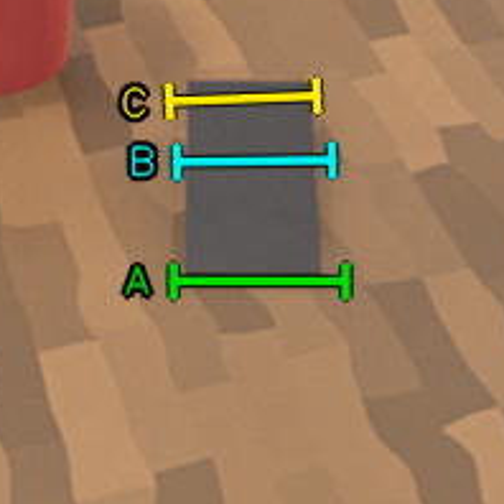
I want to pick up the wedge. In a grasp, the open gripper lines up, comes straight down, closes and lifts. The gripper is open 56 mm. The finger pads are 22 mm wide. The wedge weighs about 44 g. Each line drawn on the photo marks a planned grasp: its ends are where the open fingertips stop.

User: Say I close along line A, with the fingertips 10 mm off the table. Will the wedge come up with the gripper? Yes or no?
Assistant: No
